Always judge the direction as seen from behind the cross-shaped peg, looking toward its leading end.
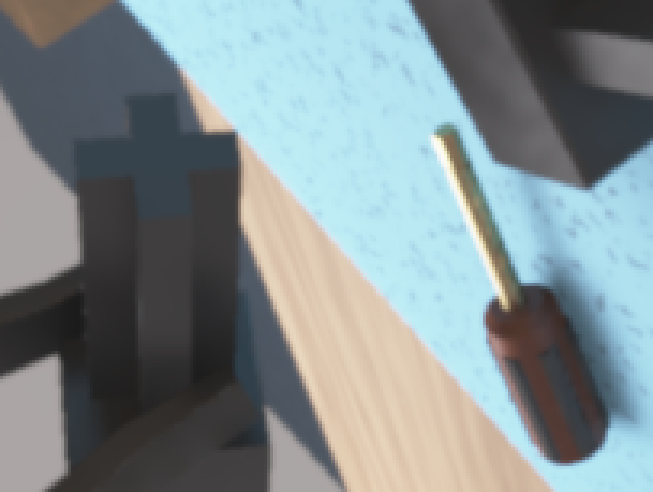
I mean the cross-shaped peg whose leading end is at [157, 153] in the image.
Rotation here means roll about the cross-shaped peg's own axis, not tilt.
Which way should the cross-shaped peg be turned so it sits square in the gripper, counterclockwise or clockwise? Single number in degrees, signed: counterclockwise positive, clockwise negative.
-20
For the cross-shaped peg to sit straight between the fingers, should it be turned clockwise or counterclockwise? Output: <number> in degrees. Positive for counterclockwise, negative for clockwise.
-20
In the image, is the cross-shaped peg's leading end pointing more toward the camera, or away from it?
toward
